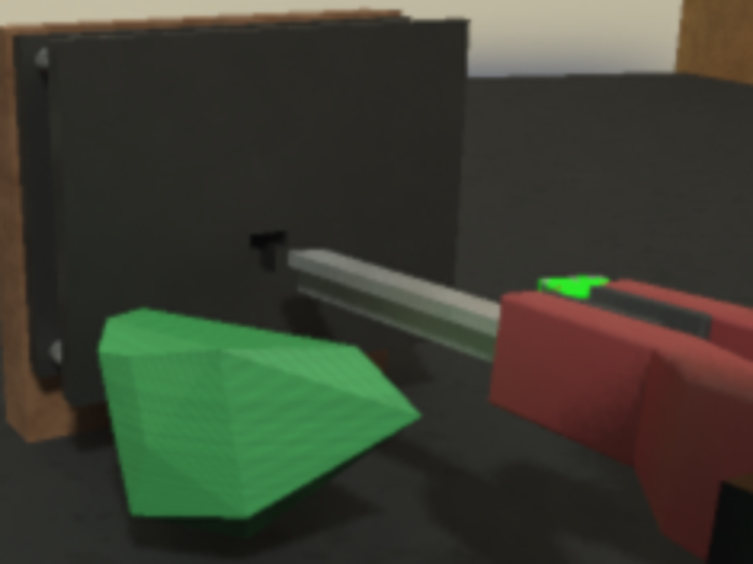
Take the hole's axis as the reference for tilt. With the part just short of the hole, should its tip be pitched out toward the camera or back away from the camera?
Back away from the camera
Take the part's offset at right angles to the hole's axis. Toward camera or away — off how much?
1.9 mm away from the camera.
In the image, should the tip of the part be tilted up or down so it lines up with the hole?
up
